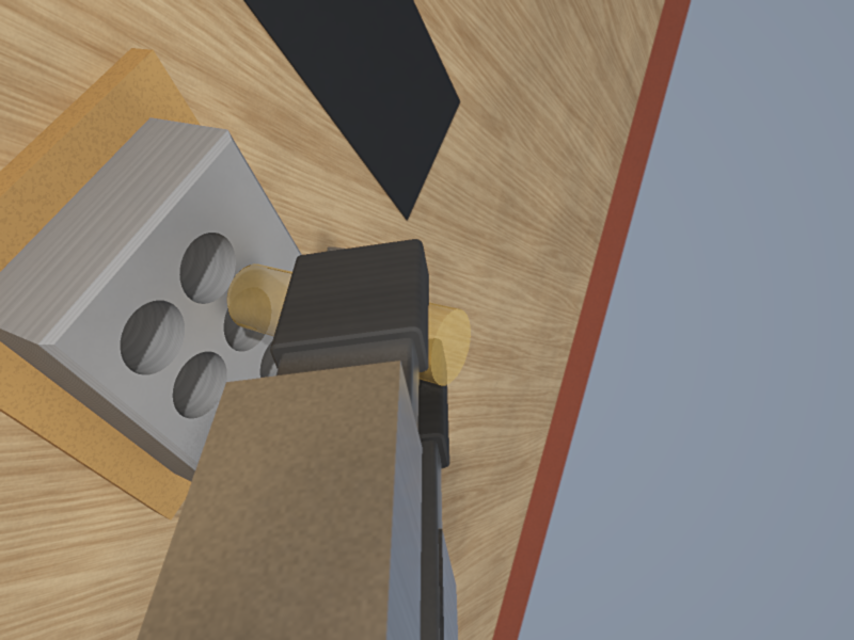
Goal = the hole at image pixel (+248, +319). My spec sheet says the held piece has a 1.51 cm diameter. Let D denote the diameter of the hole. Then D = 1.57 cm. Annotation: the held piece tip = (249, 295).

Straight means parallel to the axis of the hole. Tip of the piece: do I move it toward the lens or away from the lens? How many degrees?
Toward the lens, 3°
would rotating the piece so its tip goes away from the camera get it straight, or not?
no
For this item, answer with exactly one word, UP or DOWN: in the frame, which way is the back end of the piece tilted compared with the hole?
UP
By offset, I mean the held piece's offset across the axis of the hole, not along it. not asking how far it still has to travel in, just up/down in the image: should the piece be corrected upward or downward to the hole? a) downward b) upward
a
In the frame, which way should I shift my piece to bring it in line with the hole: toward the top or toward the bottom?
bottom
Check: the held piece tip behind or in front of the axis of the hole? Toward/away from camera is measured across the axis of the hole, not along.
In front
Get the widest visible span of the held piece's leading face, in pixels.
59 px
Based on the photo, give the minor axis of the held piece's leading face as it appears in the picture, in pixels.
42 px
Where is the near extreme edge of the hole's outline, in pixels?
(226, 313)
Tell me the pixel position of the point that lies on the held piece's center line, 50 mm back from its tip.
(433, 342)
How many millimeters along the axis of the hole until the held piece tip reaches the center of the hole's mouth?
1.5 mm
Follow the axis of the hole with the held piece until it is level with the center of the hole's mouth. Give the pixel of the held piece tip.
(244, 293)
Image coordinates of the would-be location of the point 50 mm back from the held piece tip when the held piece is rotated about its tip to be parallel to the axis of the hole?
(436, 351)
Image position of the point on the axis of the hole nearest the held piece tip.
(253, 321)
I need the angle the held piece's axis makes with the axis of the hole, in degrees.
3 degrees
